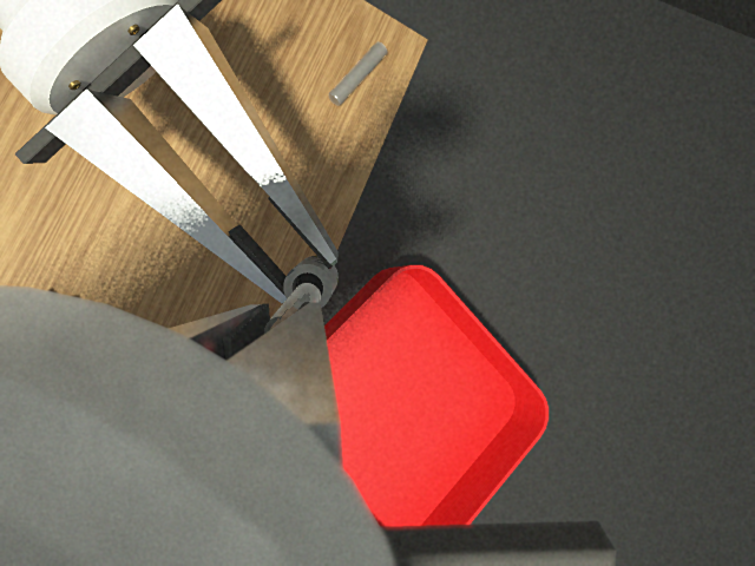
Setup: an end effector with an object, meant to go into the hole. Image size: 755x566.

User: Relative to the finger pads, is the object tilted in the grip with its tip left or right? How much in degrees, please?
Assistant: Left, 1°
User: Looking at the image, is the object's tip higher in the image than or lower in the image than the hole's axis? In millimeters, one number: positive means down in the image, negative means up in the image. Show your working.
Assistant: Tip at [307, 296], hole at [307, 288]
Gap along the axis ≈ 9.3 mm
Pushed straight in, it lands at [310, 291]
Its miss has a component of 3.7 px down in the image
Scale that way ≈ 2.13 px/mm
Offset = 3.7 / 2.13 = 1.7 mm
Answer: +1.7
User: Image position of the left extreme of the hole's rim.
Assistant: [292, 288]
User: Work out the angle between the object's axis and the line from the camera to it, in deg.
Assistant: 15°
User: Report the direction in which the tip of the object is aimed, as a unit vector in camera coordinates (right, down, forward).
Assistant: [-0.01, -0.18, 0.98]
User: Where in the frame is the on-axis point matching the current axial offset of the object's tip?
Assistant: [304, 292]
